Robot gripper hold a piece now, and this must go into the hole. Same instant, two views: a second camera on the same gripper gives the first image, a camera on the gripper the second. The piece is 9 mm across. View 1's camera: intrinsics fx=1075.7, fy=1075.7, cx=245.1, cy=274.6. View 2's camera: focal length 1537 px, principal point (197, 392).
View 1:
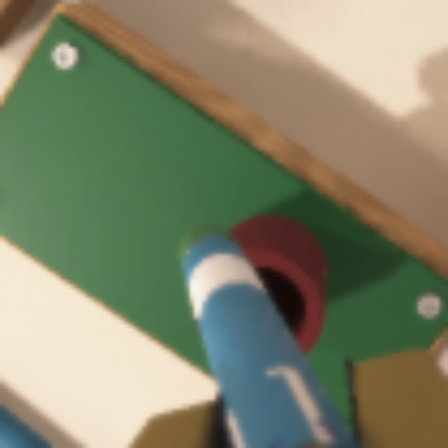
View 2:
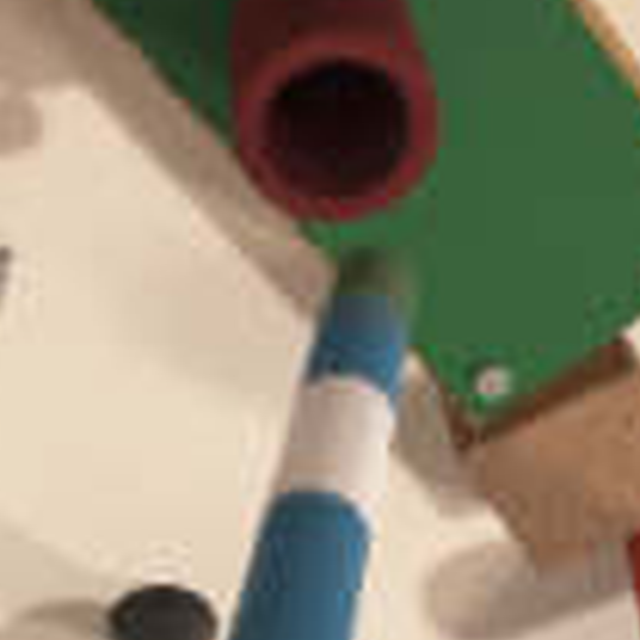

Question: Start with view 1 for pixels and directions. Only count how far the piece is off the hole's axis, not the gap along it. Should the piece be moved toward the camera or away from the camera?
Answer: away from the camera
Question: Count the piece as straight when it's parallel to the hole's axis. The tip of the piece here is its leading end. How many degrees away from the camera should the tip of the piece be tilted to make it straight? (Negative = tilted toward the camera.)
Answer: -7°
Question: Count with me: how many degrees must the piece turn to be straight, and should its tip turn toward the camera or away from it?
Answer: 7 degrees, toward the camera.
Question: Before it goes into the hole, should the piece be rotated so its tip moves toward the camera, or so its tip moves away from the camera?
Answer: It should be rotated so its tip moves toward the camera.
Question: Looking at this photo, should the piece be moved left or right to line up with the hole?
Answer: It should be moved right.
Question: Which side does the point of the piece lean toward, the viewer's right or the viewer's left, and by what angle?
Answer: The viewer's left, 10°
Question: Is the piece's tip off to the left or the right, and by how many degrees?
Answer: The left, 10°
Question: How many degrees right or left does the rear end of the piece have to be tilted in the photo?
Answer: 10° left.
